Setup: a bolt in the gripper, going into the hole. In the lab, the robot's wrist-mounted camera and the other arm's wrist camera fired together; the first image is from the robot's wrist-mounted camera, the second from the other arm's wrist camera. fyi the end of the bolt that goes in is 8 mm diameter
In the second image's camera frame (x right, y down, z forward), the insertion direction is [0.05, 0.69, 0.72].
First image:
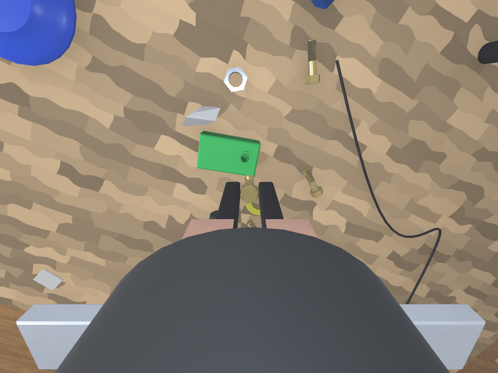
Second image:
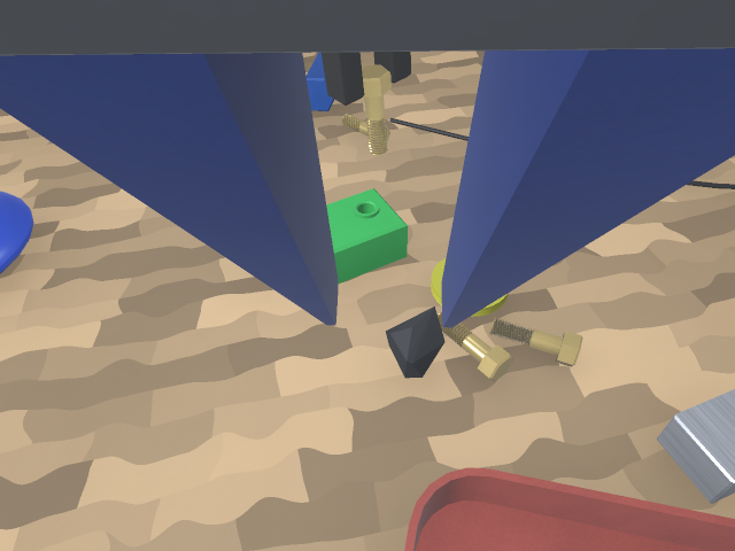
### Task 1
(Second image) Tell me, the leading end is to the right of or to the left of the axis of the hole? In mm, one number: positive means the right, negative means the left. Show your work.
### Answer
Leading end at (378, 150), hole at (366, 207)
Gap along the axis ≈ 35.1 mm
Pushed straight in, it lands at (380, 214)
Its miss has a component of 14.4 px to the right
Scale that way ≈ 2.06 px/mm
Offset = 14.4 / 2.06 = 7.0 mm
Answer: 7.0
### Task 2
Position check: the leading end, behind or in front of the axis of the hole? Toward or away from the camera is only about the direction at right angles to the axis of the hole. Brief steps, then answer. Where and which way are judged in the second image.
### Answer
The second image: leading end at (378, 150), hole at (366, 207)
The first image: leading end at (249, 179), hole at (245, 158)
Let g be the gap along the axis, d the offset away from the second image's camera, and s the offset to the right in the second image
s ≈ 7.0 mm
In the second image it looks 23.8 mm out along the axis: 0.78 g + 0.62 d - 0.01 s = 23.8
In the first image it looks 17.6 mm out along the axis: 0.25 g - 0.72 d + 0.65 s = 17.6
Solving: g = 35.3 mm, d = -5.9 mm
Answer: In front
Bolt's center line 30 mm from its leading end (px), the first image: (249, 192)
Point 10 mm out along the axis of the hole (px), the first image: (245, 161)
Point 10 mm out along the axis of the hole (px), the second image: (365, 190)
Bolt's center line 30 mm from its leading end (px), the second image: (372, 84)
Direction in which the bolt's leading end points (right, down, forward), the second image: [0.10, 0.68, 0.73]
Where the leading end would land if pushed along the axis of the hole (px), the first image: (247, 167)
